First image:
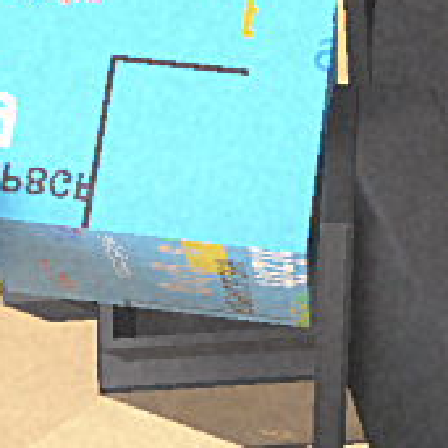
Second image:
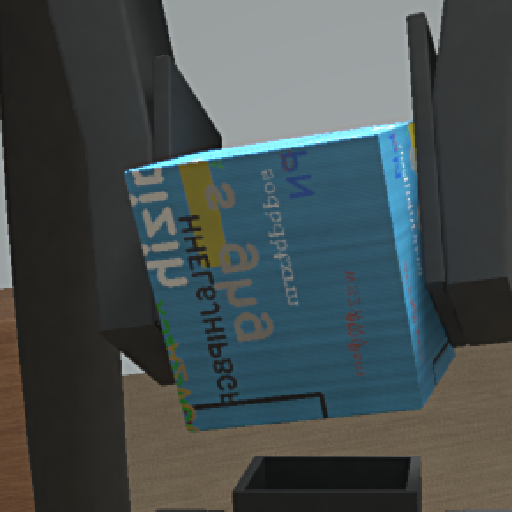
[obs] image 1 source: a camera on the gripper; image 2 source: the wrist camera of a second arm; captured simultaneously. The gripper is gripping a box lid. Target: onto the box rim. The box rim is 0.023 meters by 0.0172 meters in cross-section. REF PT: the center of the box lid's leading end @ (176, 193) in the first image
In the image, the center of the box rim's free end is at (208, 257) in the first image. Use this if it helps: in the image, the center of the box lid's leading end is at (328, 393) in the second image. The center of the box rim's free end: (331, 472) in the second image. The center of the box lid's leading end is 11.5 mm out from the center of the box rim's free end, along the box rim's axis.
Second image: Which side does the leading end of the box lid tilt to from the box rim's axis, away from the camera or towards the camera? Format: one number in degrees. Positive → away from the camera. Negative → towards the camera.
+2

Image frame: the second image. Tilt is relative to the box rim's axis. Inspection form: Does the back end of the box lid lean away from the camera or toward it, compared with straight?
The back end leans 2° toward the camera.

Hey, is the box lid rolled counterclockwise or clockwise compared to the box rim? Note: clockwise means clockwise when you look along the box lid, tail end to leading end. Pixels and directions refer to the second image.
clockwise

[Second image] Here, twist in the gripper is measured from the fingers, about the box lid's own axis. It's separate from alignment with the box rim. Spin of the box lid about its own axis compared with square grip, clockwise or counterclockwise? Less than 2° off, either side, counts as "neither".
clockwise

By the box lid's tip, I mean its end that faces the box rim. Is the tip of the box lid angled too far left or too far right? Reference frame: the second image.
Too far right

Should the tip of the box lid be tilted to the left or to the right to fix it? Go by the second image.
The tip should be tilted to the left.

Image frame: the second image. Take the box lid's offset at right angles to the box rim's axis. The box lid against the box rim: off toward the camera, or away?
toward the camera

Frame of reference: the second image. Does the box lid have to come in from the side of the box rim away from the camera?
No

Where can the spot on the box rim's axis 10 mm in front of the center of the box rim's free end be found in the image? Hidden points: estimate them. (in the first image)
(186, 239)

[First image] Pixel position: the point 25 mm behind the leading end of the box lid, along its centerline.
(151, 112)

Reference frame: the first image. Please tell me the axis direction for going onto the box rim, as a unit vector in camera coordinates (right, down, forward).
[0.17, 0.29, 0.94]

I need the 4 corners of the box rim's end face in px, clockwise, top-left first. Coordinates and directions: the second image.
(255, 455), (421, 455), (416, 492), (231, 492)

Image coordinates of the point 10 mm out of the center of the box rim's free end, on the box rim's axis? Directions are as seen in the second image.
(328, 397)

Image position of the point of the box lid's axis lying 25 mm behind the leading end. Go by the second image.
(288, 186)

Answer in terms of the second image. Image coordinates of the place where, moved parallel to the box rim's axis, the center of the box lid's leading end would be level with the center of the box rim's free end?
(332, 482)

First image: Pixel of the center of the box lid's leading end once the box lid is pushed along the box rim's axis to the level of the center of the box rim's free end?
(202, 217)

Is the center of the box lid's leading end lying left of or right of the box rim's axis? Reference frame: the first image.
left

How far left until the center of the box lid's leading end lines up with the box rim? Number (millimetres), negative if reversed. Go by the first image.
-0.7
